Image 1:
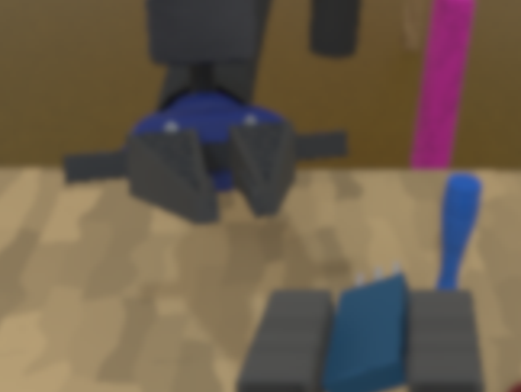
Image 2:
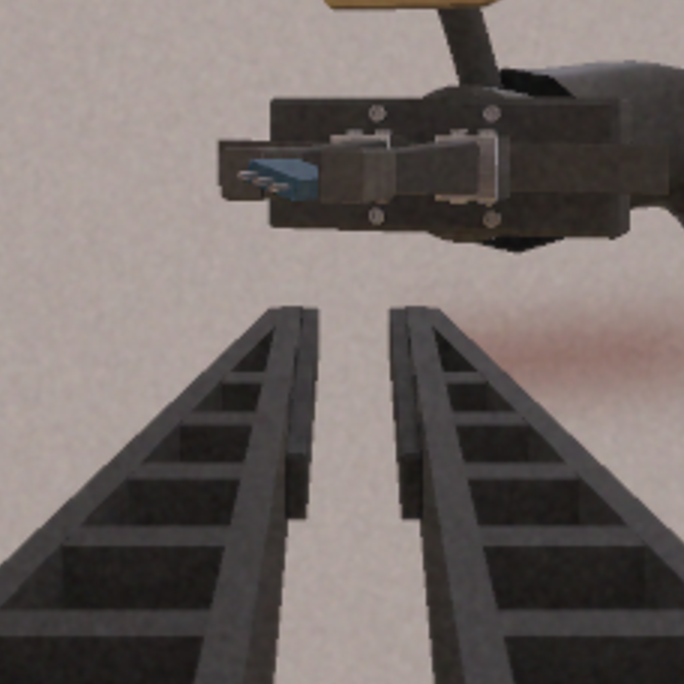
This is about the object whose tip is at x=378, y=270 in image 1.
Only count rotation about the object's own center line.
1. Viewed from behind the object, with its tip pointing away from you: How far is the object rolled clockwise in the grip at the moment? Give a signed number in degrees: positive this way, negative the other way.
-20

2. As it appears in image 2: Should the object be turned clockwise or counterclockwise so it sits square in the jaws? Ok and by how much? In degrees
counterclockwise, 20°
